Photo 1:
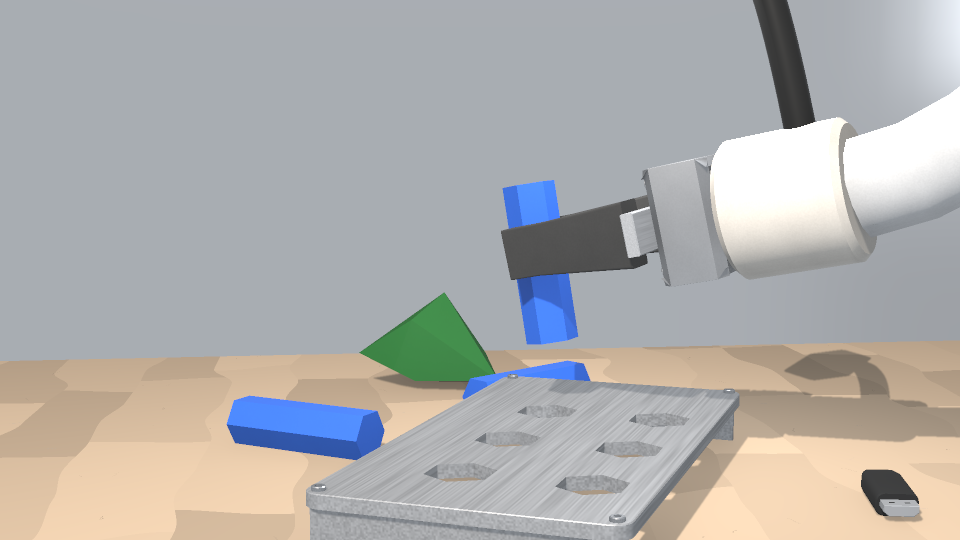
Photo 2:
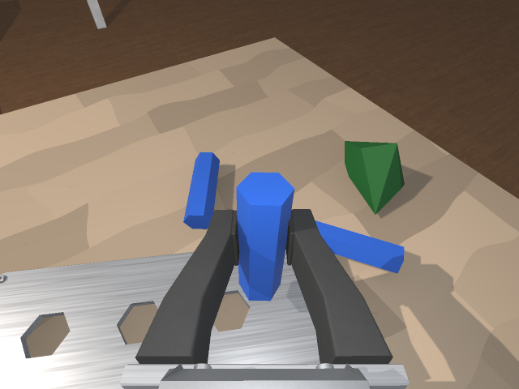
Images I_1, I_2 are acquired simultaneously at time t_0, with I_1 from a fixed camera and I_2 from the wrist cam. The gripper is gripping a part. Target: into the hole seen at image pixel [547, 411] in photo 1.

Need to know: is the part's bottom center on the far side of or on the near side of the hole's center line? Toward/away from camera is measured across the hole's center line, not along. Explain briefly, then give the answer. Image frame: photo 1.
Photo 1: bottom at (552, 340), hole at (547, 411)
Photo 2: bottom at (259, 283), hole at (228, 310)
Let g be the gap along the axis, d the offset away from photo 1's camera, and s the offset to the right in photo 1
s ≈ 2.4 mm
In photo 1 it looks 33.9 mm out along the axis: 0.98 g + 0.22 d = 33.9
In photo 2 it looks 21.0 mm across the axis (right is positive): 0.98 d + 0.2 s = 21.0
Solving: g = 29.9 mm, d = 20.9 mm
Answer: Far side
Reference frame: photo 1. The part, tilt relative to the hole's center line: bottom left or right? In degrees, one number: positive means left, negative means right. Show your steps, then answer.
Bottom at (552, 340)
50 mm back along its center line: (536, 238)
If it were straight, that would be at (553, 237)
The difference has a component of 16.4 px left
At about 2.09 px/mm, that's 16.4 / 2.09 = 7.8 mm
Its tail end leans asin(7.8 / 50) = 9° that way, so its bottom points right
Answer: -9
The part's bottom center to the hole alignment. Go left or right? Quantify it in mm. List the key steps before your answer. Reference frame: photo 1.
Bottom at (552, 340), hole at (547, 411)
Gap along the axis ≈ 30.0 mm
Pushed straight in, it lands at (552, 401)
Its miss has a component of 5.0 px right
Scale that way ≈ 2.1 px/mm
Offset = 5.0 / 2.1 = 2.4 mm
Answer: 2.4 mm left
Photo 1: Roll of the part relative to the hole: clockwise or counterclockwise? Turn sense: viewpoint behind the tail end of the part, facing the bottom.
Clockwise
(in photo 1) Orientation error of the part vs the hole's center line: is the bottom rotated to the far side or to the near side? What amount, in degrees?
4 degrees to the near side
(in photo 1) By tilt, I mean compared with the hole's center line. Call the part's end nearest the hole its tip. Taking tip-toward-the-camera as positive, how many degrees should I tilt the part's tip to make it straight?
-4 degrees
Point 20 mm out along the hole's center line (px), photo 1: (547, 369)
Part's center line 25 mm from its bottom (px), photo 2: (261, 259)
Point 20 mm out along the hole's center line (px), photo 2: (226, 300)
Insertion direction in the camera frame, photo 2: [-0.03, 0.62, 0.78]
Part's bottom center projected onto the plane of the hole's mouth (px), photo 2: (258, 300)
